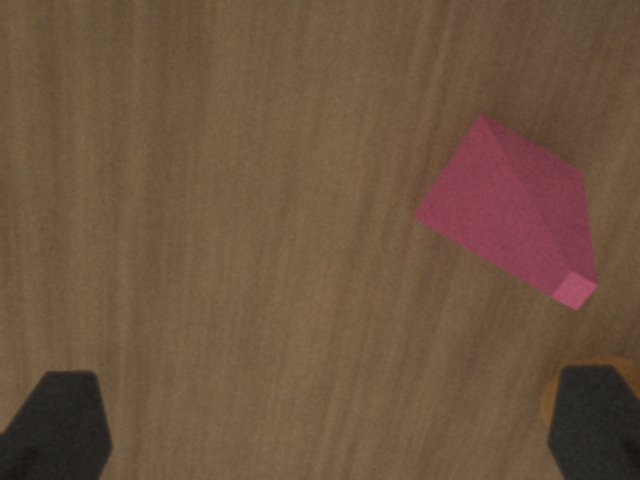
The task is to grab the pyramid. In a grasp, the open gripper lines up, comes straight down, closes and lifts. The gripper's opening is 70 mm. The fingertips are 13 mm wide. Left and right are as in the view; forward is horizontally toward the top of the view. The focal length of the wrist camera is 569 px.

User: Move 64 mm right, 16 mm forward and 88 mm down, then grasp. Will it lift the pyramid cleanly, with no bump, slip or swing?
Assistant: No

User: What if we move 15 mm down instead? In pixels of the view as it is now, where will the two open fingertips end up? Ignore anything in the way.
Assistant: [135, 353] and [521, 349]
